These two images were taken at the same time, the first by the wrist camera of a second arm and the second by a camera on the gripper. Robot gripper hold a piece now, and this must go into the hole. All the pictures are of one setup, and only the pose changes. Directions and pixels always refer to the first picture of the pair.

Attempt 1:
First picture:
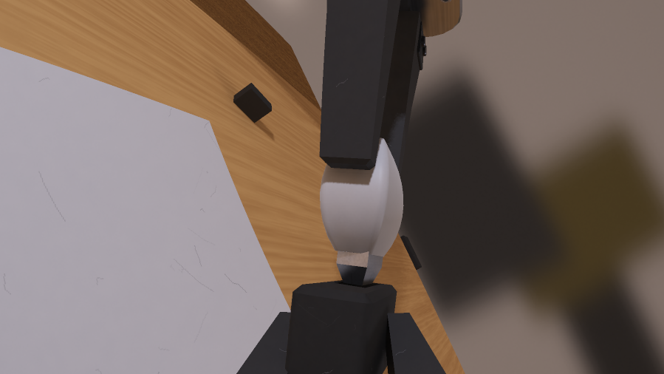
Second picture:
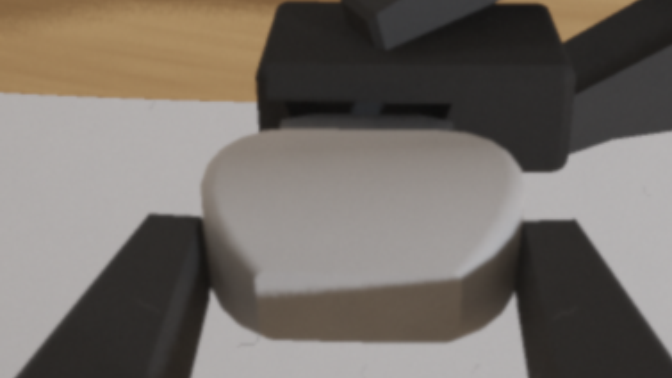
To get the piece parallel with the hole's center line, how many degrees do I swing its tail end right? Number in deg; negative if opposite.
0
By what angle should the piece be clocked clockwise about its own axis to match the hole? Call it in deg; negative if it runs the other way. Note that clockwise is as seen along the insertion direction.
0
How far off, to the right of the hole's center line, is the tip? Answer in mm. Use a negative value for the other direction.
0.0
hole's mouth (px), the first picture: (357, 283)
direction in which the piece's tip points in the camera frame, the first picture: [-0.11, 0.99, -0.13]

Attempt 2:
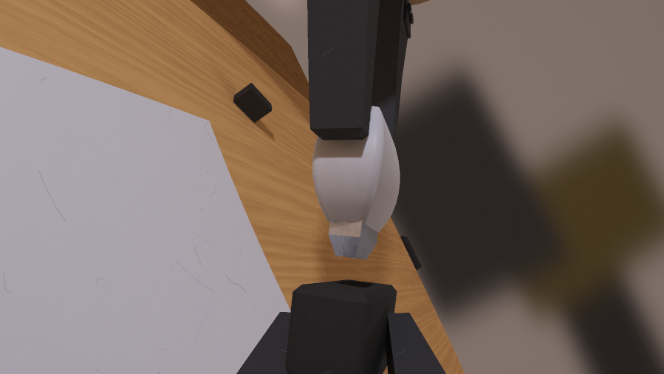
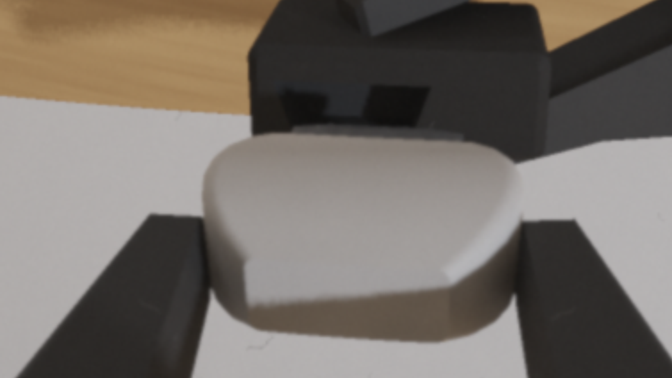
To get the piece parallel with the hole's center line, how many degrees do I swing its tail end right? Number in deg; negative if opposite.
-1
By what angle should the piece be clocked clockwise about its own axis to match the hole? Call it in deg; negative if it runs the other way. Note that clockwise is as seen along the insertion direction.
0
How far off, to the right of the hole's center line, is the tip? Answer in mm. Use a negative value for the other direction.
-3.0
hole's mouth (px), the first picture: (357, 283)
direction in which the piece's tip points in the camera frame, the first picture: [-0.13, 0.98, -0.14]
